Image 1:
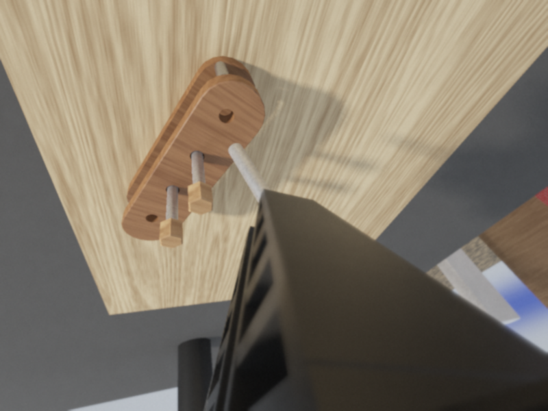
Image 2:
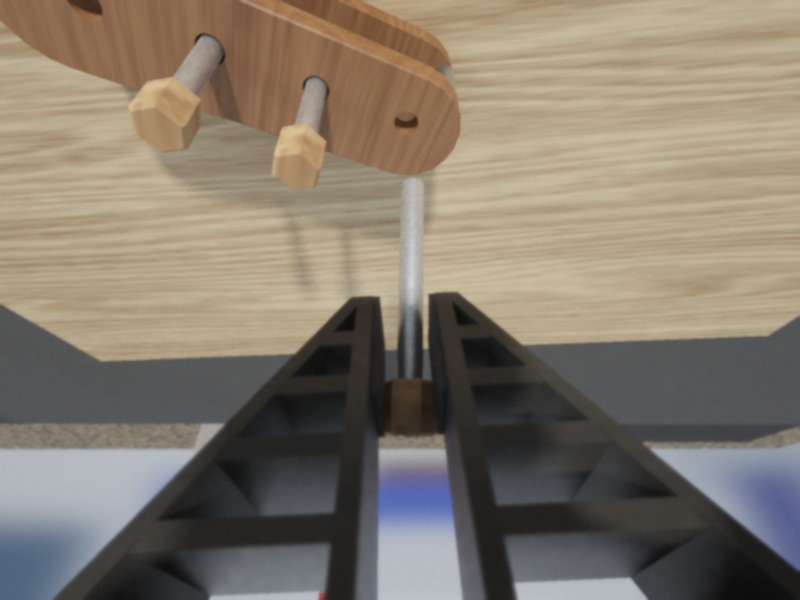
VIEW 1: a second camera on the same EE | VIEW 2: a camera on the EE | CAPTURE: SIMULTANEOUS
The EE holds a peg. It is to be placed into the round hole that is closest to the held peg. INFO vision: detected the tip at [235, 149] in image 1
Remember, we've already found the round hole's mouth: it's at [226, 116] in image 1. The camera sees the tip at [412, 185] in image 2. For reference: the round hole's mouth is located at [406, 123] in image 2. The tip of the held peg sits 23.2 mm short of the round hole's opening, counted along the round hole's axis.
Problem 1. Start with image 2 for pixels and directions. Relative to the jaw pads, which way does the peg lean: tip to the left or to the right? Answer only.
Right
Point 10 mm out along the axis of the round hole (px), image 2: [406, 148]
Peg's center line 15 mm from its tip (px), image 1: [255, 181]
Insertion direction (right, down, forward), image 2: [0.00, -0.83, 0.56]
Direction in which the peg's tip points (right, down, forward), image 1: [-0.46, -0.73, 0.50]
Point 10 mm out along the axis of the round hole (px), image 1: [230, 130]
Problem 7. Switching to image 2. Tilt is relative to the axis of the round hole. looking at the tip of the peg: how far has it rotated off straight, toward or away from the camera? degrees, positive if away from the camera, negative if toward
-15°
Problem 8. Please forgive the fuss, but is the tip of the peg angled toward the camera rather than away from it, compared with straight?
Yes
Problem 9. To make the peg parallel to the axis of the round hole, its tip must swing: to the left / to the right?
Left
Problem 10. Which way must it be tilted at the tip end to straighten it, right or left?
left
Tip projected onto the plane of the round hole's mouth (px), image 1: [226, 113]
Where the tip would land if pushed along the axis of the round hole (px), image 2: [410, 122]
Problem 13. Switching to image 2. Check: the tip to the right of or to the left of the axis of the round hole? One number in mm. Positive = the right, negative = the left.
1.0
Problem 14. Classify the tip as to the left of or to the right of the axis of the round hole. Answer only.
Right
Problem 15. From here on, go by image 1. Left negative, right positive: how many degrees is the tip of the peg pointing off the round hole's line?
-13°
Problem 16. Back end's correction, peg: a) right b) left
b
